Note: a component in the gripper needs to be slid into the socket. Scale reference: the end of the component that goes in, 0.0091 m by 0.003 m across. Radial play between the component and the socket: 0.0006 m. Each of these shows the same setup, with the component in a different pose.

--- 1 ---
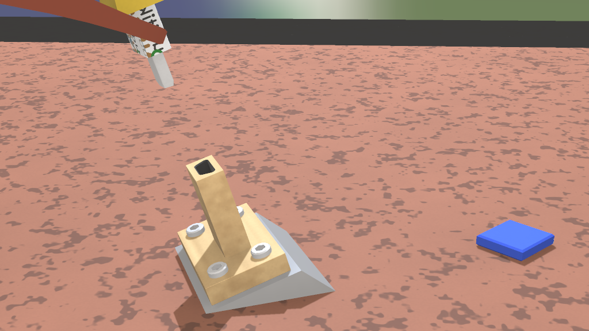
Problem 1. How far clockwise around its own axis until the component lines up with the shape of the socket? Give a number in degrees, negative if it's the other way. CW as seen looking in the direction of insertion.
7.1
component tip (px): (166, 84)
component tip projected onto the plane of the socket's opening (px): (198, 169)

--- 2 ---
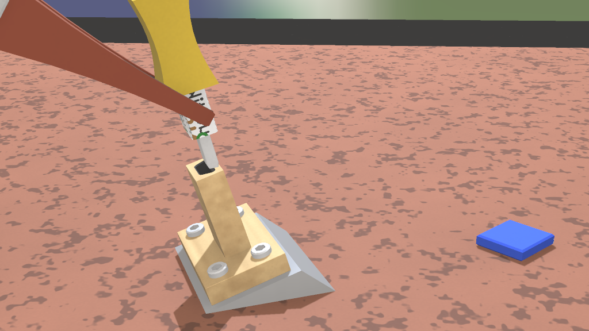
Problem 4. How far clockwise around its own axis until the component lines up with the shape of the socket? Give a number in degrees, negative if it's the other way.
-1.0
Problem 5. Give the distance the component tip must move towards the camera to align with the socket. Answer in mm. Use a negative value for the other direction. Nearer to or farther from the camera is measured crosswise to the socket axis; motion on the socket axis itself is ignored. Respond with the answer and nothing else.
-11
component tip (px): (211, 164)
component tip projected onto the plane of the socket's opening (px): (217, 179)

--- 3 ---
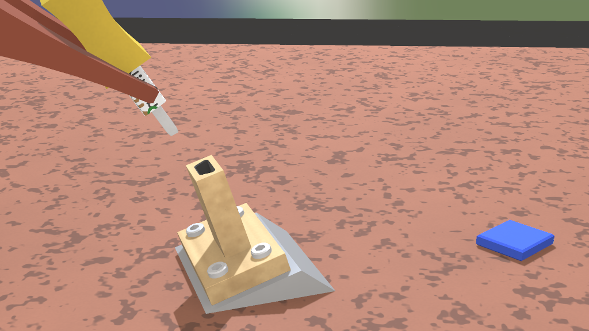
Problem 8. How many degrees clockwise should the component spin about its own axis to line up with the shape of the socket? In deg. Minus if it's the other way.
0.0
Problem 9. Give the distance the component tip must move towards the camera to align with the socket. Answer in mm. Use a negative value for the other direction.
0
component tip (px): (172, 130)
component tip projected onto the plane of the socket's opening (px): (189, 173)

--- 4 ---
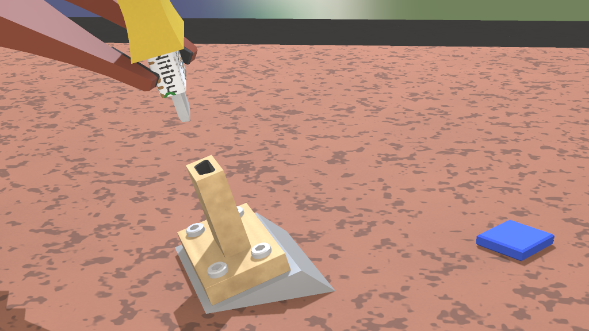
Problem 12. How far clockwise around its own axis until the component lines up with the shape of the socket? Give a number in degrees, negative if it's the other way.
-14.5
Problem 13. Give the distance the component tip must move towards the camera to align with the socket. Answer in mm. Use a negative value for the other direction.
2
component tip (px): (185, 116)
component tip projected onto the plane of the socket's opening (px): (204, 165)

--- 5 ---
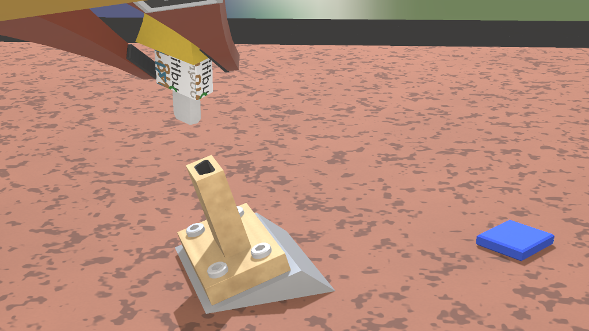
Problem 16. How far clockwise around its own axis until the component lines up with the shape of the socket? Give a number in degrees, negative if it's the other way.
32.3
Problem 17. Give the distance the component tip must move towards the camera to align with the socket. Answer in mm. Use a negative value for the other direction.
0
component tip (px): (185, 120)
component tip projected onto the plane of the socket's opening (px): (203, 167)

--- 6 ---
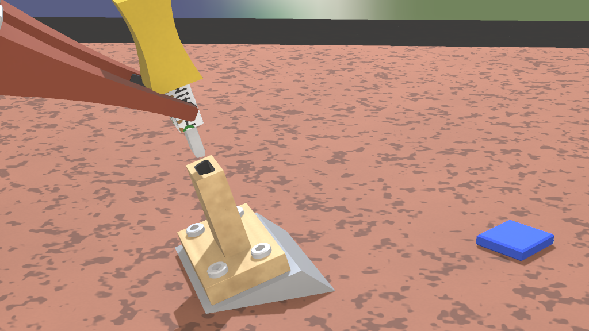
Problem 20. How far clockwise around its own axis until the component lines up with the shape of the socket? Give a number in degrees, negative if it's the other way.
0.0
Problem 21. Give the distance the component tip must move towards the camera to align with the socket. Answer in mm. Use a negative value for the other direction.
0
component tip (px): (198, 153)
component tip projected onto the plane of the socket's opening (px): (204, 167)

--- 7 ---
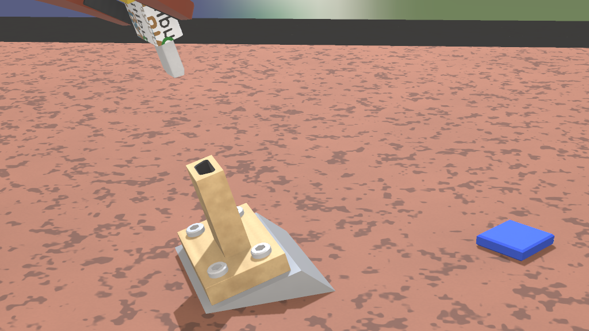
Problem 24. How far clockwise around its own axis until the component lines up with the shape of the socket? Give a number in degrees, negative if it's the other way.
9.3
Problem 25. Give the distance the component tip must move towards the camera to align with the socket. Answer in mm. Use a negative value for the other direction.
-17
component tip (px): (175, 73)
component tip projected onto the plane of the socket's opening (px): (217, 188)

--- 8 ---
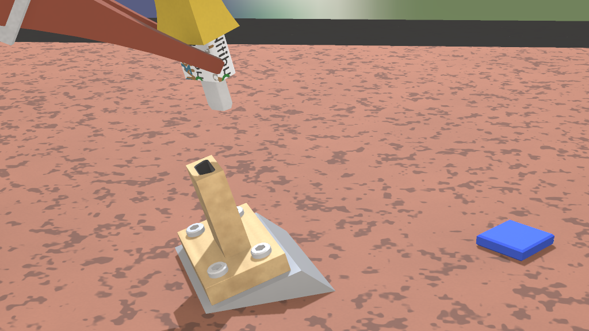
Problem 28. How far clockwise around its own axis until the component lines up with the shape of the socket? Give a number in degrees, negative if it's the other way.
28.3
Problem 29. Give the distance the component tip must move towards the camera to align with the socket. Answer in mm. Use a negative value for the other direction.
10
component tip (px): (220, 108)
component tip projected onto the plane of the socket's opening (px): (233, 144)
